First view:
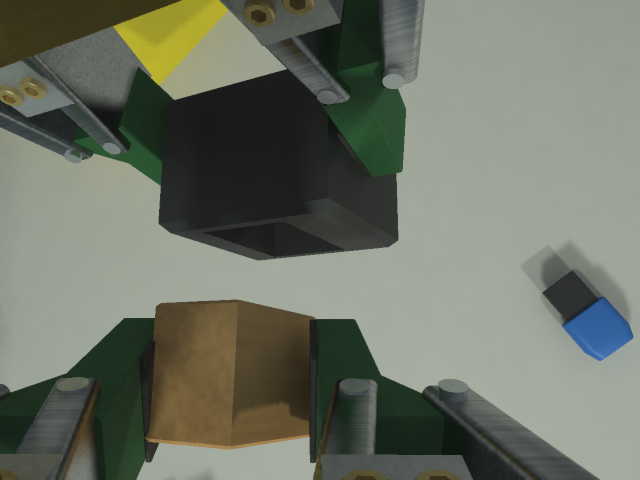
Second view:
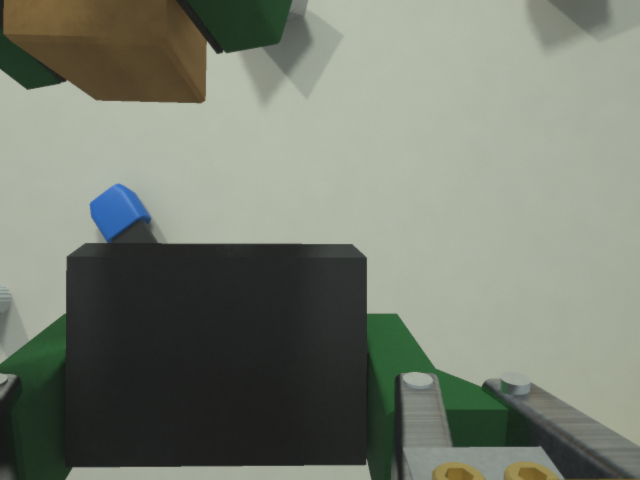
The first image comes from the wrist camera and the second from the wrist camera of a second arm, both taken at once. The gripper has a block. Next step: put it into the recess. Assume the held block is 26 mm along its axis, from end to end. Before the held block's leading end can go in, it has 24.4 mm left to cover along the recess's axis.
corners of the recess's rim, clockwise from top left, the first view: (202, 232), (283, 221), (345, 249), (274, 256)
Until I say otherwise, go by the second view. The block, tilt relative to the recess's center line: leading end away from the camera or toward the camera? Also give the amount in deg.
away, 1 degree
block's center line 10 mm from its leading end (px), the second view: (124, 10)
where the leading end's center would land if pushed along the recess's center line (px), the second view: (122, 242)
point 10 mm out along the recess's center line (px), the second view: (243, 197)
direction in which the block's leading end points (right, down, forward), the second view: [-0.02, 1.00, 0.01]
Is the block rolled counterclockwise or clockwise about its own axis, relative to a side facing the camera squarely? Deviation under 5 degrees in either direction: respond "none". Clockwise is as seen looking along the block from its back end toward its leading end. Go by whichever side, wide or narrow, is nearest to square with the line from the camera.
clockwise
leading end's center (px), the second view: (123, 77)
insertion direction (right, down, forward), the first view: [0.00, -0.98, 0.22]
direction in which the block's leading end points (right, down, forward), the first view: [0.03, -0.97, 0.23]
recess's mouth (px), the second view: (243, 244)
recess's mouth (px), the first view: (278, 241)
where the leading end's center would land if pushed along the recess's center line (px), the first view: (246, 200)
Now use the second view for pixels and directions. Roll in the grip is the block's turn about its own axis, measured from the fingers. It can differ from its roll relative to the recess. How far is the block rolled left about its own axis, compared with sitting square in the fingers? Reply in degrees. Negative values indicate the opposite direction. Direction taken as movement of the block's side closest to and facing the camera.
-29
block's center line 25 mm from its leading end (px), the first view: (236, 433)
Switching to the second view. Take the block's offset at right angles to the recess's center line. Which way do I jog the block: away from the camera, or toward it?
away
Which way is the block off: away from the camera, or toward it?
toward
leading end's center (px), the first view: (242, 310)
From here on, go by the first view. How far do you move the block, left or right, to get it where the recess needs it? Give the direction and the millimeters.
8 mm right
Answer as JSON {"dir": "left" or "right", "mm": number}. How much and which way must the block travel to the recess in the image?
{"dir": "right", "mm": 8}
